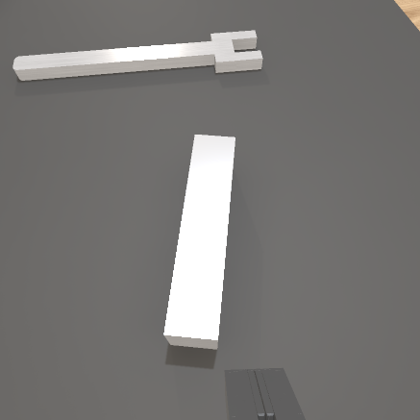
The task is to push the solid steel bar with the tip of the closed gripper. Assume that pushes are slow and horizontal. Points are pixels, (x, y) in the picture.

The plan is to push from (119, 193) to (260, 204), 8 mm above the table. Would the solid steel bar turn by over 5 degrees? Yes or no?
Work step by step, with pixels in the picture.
In the picture, it goes mostly right.
The center of mass is at (205, 234). Projected to the push's height, it's at (205, 239).
The push's line passes above the center of mass.
Pushing right, above the center of mass, turns it clockwise.
Answer: Yes
